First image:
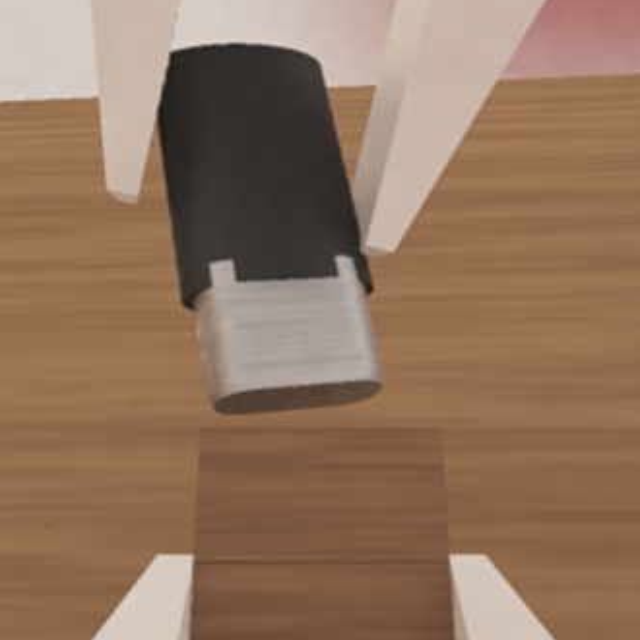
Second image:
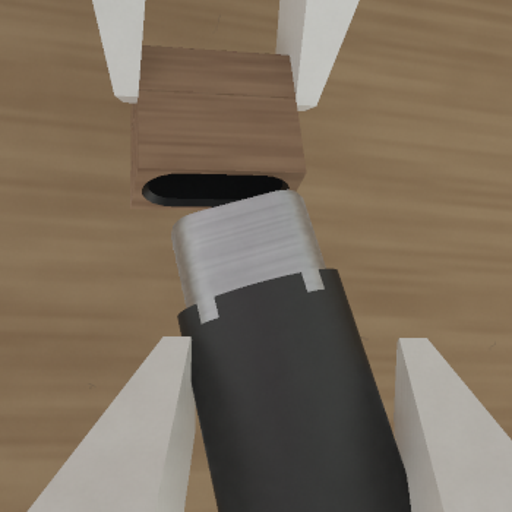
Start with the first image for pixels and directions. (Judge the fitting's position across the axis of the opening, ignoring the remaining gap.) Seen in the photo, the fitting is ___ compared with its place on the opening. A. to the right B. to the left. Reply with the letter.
B
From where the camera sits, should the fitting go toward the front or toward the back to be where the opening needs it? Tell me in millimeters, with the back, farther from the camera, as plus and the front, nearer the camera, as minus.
+2.5 mm
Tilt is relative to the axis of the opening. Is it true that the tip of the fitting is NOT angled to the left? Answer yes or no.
yes
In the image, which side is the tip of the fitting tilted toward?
Right
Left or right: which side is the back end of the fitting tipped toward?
Left
